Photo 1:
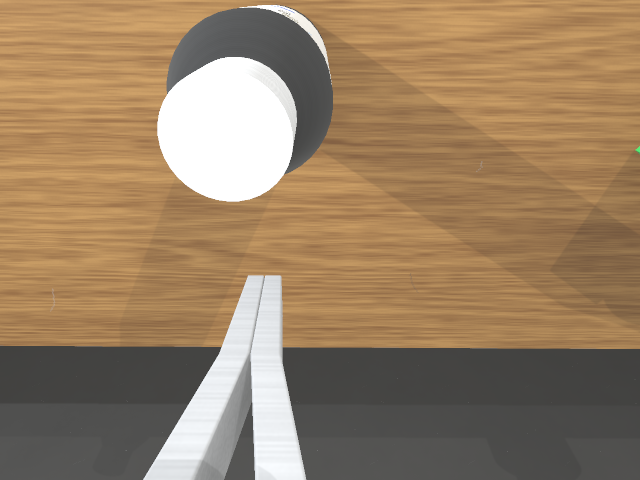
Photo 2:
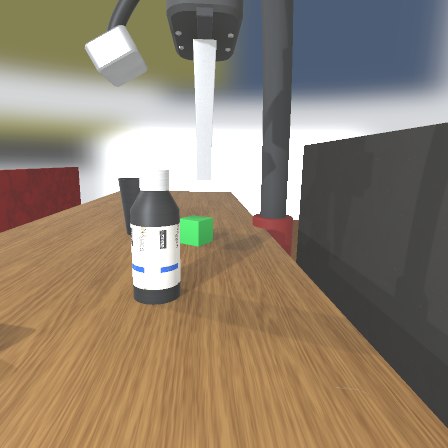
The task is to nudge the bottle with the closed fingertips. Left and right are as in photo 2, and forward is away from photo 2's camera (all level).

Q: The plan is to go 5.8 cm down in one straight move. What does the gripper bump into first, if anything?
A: Nothing
